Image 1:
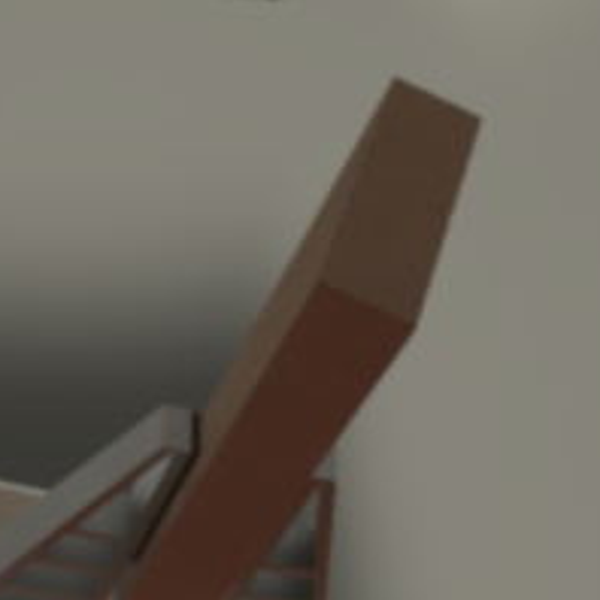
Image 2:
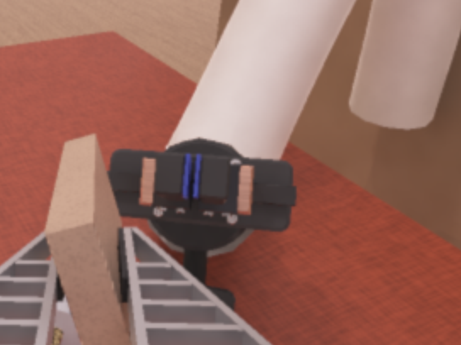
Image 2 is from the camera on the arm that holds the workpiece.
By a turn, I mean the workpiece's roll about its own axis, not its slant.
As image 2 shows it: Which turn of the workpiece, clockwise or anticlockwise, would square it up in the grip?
Clockwise

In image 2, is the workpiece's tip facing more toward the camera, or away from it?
Away

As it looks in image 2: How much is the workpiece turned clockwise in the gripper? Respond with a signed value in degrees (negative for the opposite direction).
-17
